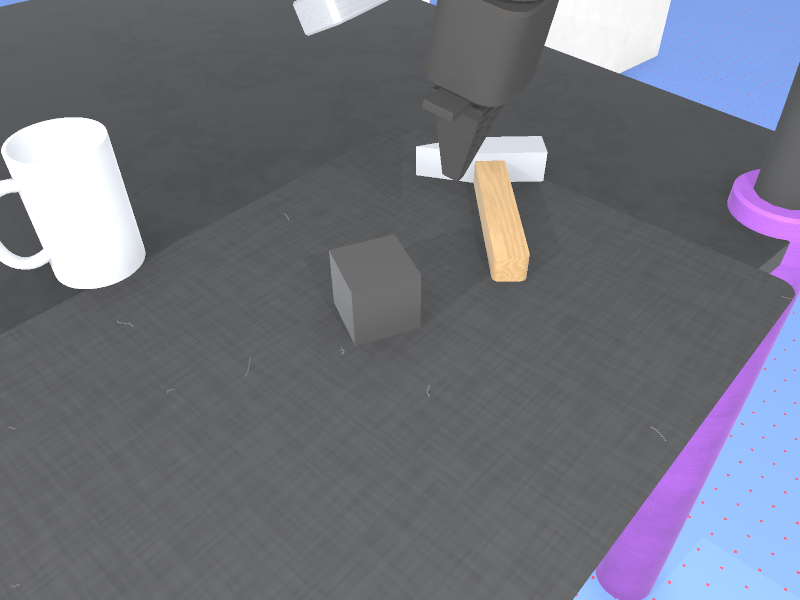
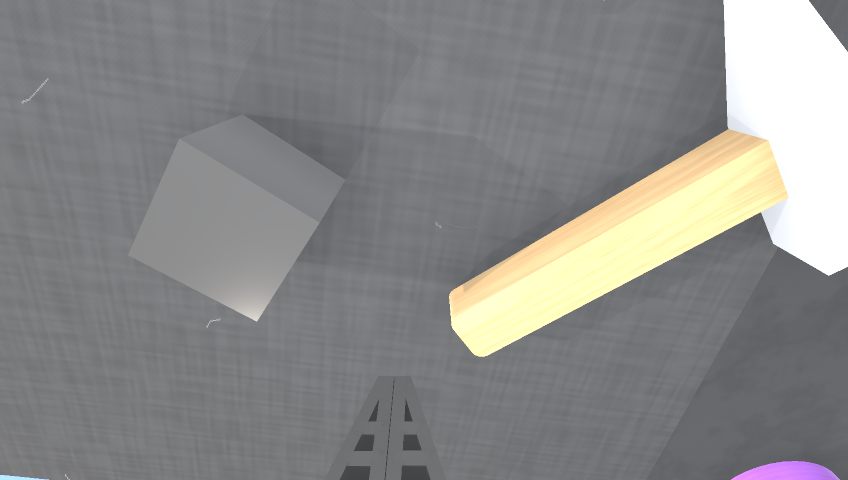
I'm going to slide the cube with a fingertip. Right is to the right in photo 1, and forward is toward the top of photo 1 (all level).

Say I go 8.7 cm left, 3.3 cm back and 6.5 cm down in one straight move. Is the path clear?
No.
